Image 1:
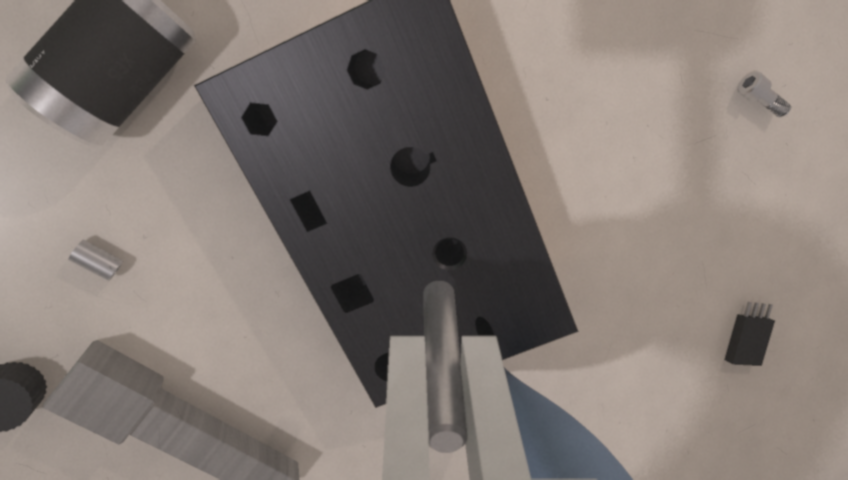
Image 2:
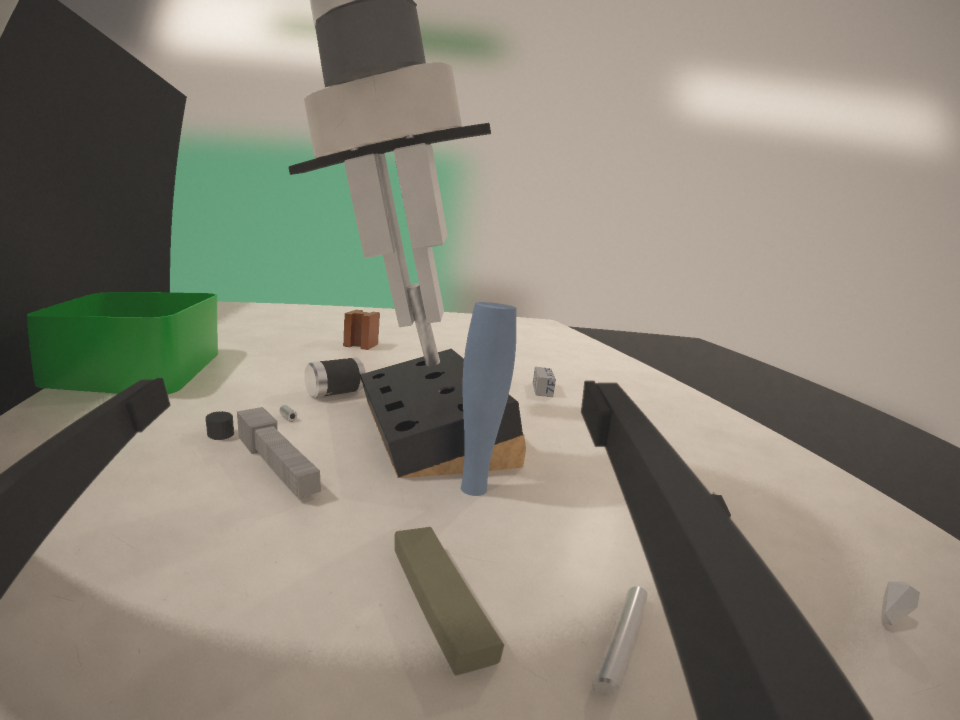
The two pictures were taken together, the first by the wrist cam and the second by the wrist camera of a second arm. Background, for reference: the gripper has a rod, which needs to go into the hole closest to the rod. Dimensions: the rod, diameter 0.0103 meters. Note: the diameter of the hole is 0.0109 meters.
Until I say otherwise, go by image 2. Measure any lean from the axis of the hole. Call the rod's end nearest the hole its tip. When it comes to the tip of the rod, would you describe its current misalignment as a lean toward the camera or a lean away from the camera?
Away
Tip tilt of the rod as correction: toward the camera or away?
As correction, the tip should be tilted 11° toward the camera.
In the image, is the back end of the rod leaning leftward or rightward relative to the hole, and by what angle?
Leftward, 2°
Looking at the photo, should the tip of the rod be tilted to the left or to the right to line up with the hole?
To the left.
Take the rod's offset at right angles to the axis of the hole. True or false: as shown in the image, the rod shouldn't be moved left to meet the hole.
True
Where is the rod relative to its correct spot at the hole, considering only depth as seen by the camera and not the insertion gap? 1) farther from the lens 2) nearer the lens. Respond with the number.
2
